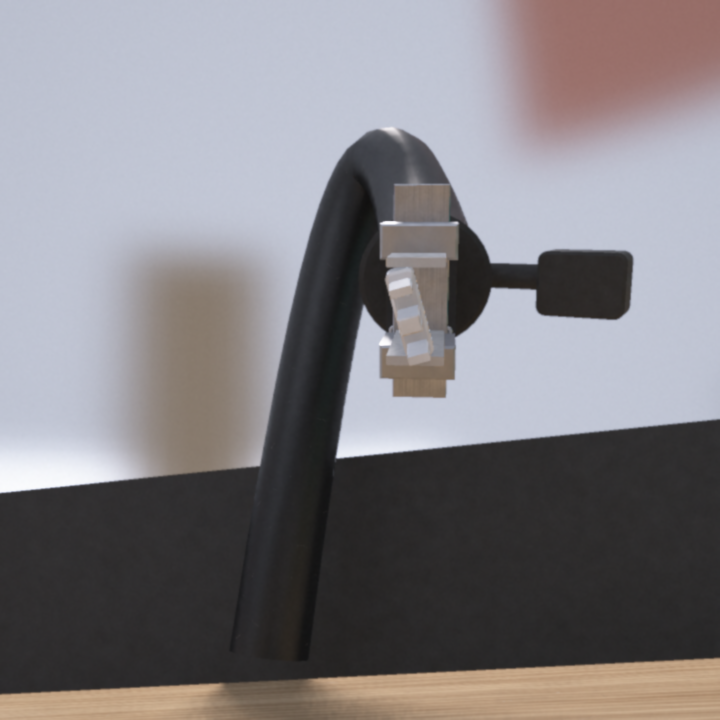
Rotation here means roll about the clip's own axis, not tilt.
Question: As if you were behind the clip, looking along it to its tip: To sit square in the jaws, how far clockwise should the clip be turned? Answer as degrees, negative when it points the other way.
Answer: -15
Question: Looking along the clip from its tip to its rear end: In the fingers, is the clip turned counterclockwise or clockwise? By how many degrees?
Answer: 15° counterclockwise
